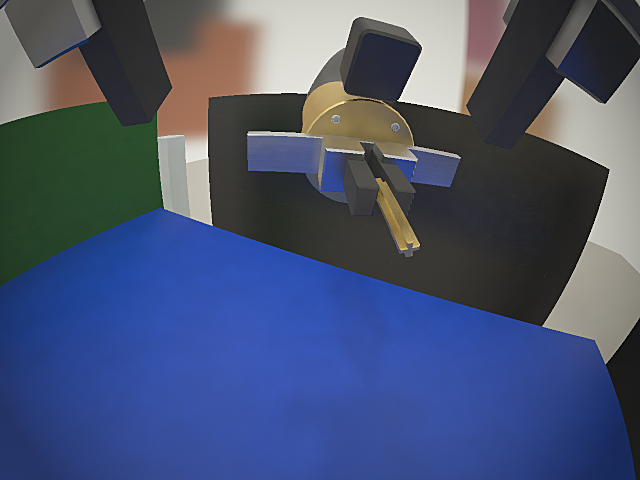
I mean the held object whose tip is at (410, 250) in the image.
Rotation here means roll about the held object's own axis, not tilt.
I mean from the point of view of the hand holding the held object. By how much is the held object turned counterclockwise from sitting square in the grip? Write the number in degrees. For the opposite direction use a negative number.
-17.0
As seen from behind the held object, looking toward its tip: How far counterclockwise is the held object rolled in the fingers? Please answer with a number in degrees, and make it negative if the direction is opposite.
-17.0
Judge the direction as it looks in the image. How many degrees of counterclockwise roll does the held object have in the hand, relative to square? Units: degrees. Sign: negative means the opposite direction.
17.0
